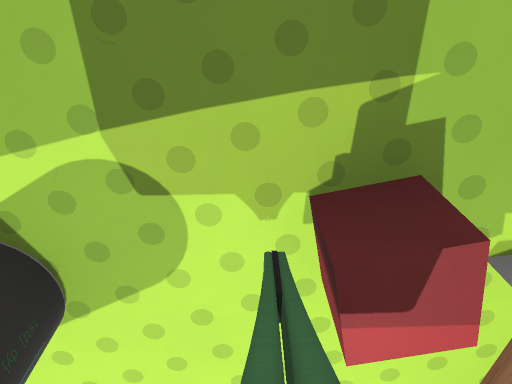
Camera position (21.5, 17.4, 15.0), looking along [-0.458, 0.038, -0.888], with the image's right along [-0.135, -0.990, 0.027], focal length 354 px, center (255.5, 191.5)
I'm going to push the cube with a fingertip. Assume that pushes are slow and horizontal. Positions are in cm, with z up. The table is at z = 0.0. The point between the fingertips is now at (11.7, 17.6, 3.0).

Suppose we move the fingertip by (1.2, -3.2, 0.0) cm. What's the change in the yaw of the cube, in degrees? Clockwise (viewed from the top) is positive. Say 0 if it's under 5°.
21

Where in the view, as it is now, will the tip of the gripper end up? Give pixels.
(348, 232)

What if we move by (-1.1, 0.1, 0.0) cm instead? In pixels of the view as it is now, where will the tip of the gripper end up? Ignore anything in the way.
(275, 285)

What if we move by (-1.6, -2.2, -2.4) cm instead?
(317, 253)
